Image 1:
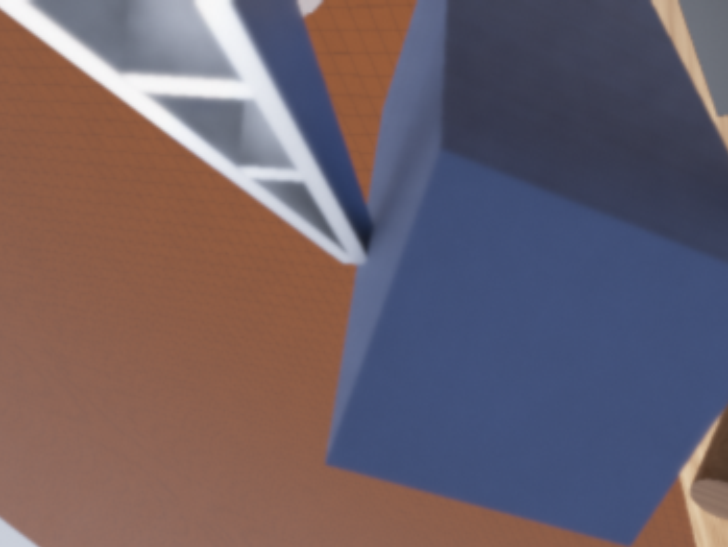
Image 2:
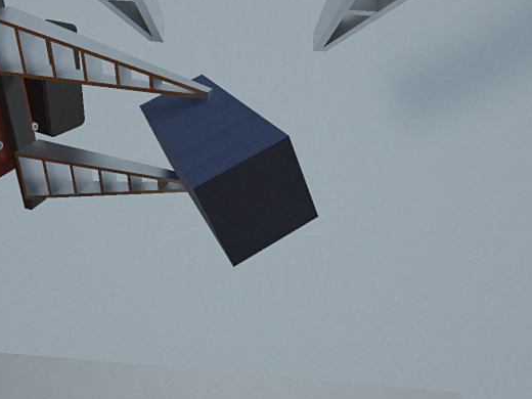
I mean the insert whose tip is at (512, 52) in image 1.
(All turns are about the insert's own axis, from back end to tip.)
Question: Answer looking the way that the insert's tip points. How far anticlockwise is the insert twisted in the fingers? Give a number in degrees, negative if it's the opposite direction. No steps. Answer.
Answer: -21.0

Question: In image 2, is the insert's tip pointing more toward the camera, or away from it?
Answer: Toward

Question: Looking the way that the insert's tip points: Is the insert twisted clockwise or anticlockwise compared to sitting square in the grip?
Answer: Clockwise

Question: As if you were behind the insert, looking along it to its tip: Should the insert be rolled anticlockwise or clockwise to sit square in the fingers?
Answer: Anticlockwise

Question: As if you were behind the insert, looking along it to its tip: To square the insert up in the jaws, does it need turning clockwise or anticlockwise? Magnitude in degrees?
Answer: Anticlockwise, 21.0 degrees
